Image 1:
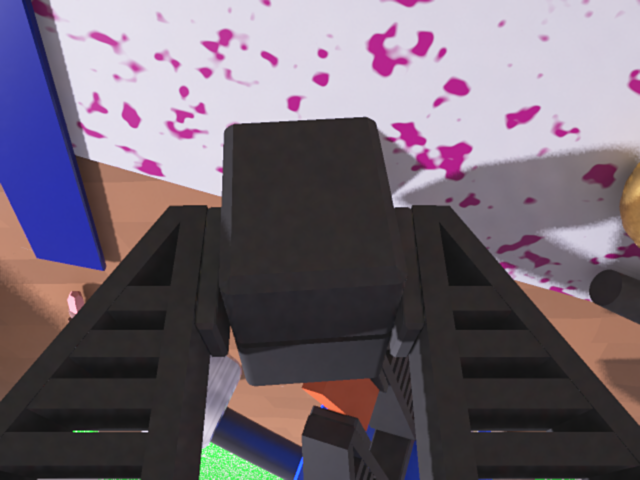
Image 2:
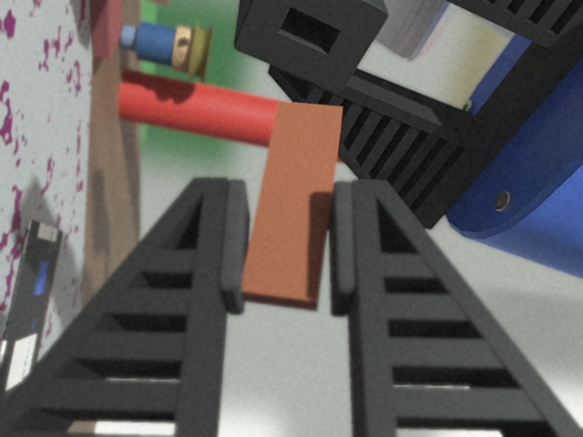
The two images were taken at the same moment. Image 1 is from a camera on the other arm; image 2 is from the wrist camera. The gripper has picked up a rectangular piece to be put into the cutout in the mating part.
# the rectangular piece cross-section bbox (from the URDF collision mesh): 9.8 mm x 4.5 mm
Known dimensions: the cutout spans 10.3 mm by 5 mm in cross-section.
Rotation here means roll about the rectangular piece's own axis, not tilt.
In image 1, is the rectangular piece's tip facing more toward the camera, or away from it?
Toward

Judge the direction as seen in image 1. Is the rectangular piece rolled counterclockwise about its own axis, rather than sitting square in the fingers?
No

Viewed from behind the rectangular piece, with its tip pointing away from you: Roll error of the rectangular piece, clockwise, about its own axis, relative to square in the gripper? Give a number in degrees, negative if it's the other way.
-3

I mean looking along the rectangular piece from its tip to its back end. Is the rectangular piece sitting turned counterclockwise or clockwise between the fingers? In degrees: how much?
3° clockwise
